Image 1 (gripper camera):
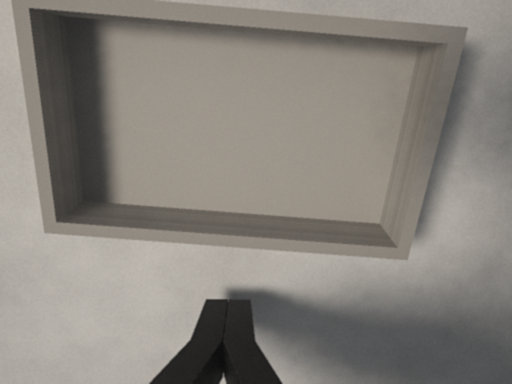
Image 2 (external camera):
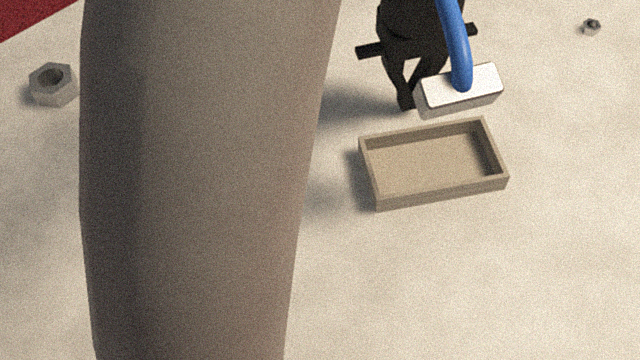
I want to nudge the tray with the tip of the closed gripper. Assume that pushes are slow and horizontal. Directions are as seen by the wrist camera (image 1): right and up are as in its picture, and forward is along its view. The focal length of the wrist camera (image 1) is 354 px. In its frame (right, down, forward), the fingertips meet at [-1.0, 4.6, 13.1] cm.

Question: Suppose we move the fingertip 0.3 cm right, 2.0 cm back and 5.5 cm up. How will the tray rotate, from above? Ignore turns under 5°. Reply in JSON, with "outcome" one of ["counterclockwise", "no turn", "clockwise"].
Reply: {"outcome": "no turn"}
